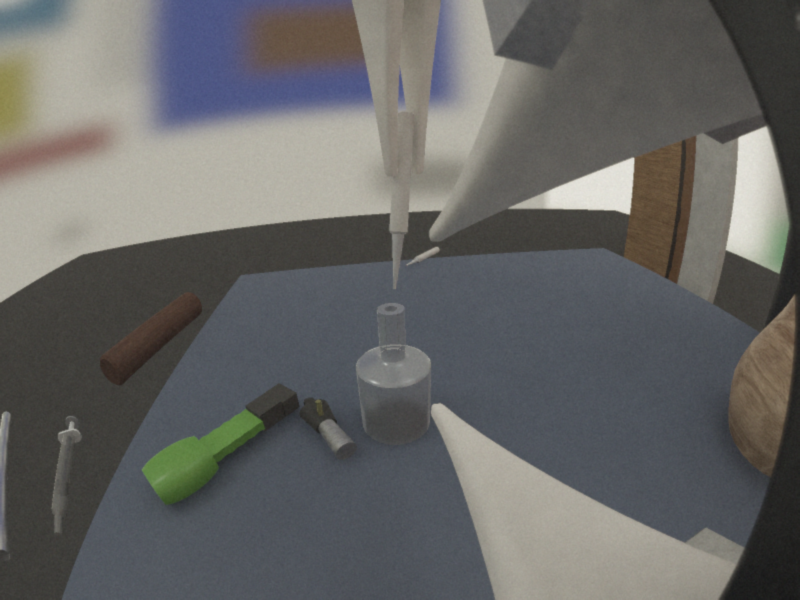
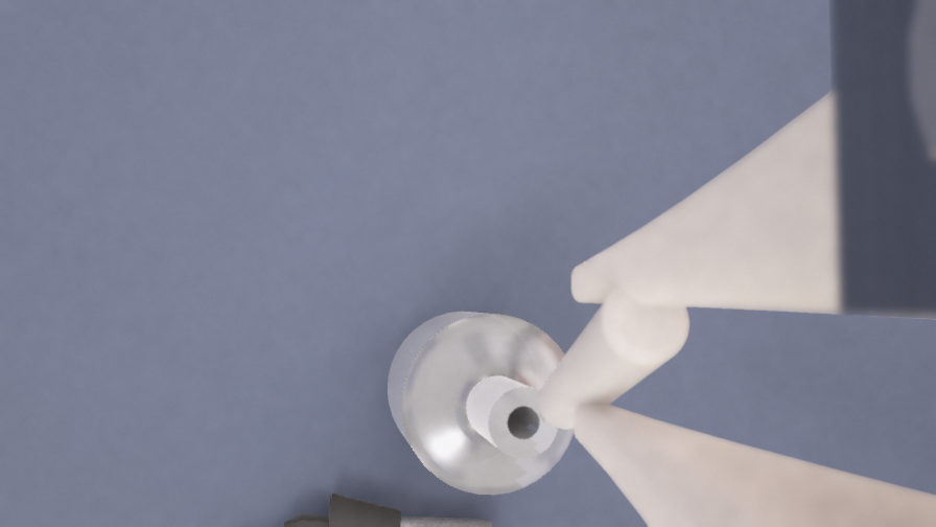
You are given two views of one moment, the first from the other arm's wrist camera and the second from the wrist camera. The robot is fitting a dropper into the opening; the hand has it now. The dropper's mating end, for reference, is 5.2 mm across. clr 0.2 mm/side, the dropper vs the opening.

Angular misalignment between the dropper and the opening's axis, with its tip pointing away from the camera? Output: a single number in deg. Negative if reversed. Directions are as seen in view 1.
-14
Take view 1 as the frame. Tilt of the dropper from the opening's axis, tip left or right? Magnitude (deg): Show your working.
Tip at (394, 288)
50 mm back along its center line: (402, 172)
If it were straight, that would be at (389, 170)
The difference has a component of 12.7 px right
At about 2.46 px/mm, that's 12.7 / 2.46 = 5.2 mm
Its rear end leans asin(5.2 / 50) = 6° that way, so its tip points left
So: 6° left
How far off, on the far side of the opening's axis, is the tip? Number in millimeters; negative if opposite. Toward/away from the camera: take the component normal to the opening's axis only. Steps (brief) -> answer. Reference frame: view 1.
View 1: tip at (394, 288), opening at (390, 308)
View 2: tip at (545, 421), opening at (523, 422)
Let g be the gap along the axis, d the offset away from view 1's camera, and s the offset to the right in view 1
s ≈ 2.1 mm
In view 1 it looks 8.5 mm out along the axis: 0.9 g + 0.43 d = 8.5
In view 2 it looks 3.0 mm out along the axis: 0.25 g - 0.95 d + 0.17 s = 3.0
Solving: g = 9.6 mm, d = -0.3 mm
So: -0.3
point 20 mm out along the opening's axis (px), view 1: (388, 265)
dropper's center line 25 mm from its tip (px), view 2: (566, 400)
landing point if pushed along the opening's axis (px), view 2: (532, 414)
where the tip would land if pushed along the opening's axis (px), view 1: (395, 308)
